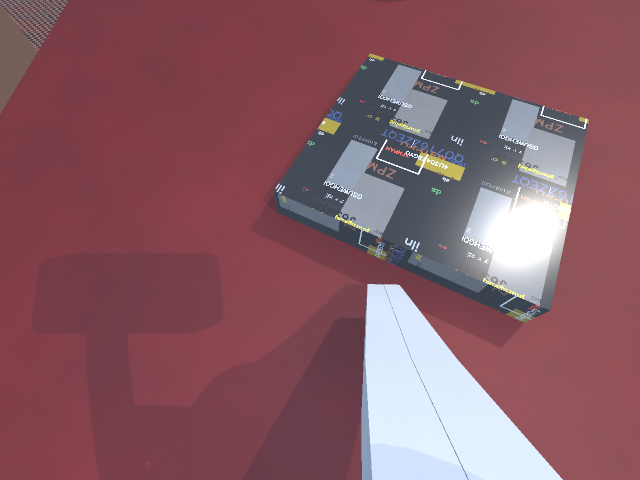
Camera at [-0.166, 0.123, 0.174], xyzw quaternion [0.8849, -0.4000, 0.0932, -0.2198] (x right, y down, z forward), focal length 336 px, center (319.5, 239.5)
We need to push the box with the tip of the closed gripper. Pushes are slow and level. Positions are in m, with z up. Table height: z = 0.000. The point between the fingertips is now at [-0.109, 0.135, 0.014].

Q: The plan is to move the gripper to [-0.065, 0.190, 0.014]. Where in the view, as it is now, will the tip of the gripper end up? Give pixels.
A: [351, 185]

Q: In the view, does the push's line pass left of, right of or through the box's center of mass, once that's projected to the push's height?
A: Left of it

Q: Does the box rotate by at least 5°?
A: Yes
